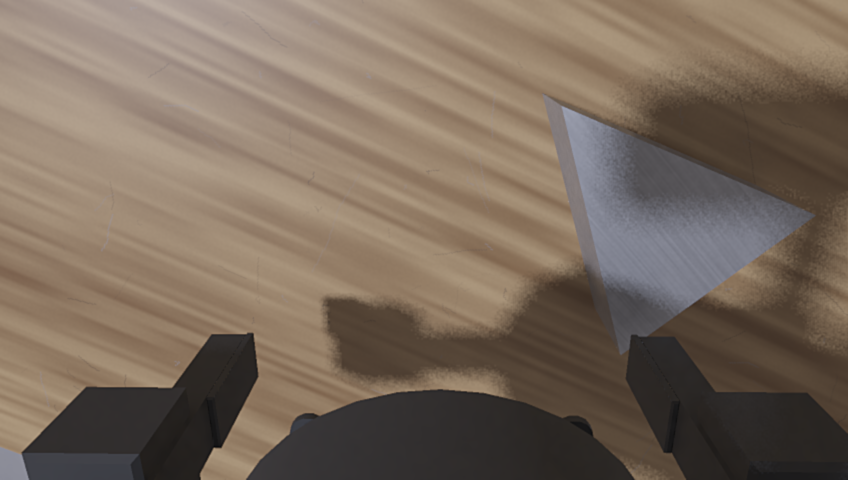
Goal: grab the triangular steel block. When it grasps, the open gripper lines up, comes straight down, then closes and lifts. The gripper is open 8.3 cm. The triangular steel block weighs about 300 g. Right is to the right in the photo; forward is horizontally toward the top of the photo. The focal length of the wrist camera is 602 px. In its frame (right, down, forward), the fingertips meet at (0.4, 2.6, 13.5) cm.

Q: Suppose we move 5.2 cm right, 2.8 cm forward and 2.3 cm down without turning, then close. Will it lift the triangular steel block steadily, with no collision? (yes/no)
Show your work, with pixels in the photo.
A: Open fingertips: (485, 208) and (833, 208)
Their height above the table: 1.5 cm
Way in: clear.
The fingers overlap it by 1.1 cm from their tips.
Width at the pads: 5.1 cm
Once gripped, the pads press on it about 10° from head-on.
Weight: about 300 g
Center of mass: (647, 214), 0.8 cm horizontally from the middle of where it's gripped
The pads can hold that.
Answer: yes

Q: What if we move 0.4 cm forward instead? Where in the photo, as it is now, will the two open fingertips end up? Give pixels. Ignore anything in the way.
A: (254, 337) and (629, 339)

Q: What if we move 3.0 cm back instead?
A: (268, 463) and (613, 467)

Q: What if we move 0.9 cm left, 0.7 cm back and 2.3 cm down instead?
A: (248, 334) and (563, 336)

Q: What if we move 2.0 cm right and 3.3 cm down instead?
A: (362, 294) and (666, 295)
